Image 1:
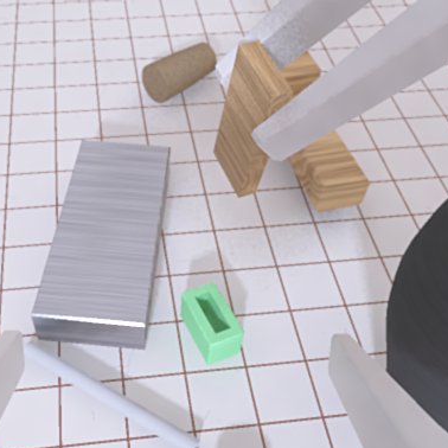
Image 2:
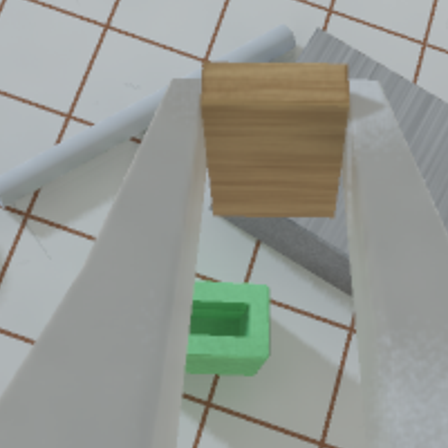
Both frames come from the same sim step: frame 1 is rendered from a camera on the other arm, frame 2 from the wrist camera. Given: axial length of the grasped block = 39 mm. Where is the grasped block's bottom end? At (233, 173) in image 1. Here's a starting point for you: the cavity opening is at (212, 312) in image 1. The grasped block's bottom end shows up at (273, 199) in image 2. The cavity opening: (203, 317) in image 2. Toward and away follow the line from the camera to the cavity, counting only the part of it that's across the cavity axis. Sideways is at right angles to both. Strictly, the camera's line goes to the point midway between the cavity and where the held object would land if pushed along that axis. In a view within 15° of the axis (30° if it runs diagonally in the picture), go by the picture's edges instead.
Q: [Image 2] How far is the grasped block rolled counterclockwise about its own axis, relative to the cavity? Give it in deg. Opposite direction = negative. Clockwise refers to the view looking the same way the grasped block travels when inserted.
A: -1
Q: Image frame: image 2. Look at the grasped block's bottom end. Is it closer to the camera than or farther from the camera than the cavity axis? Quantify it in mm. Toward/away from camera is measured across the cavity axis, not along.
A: closer, 0.5 mm
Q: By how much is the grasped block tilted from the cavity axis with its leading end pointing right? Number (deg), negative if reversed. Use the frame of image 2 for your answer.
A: +10
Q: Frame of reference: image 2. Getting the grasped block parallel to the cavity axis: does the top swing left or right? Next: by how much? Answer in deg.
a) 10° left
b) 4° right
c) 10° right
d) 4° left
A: c
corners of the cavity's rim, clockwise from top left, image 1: (194, 296), (209, 291), (231, 328), (215, 333)
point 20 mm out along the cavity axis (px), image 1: (216, 280)
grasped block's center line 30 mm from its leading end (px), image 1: (256, 96)
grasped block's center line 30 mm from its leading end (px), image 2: (274, 114)
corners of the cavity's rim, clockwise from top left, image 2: (156, 298), (250, 303), (250, 337), (154, 332)
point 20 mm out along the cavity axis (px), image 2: (218, 288)
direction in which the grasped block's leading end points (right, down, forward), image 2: [0.01, 0.51, 0.86]
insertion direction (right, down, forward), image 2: [-0.17, 0.49, 0.85]
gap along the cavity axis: 70.0 mm
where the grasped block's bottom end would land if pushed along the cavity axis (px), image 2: (207, 323)
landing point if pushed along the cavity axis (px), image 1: (213, 309)
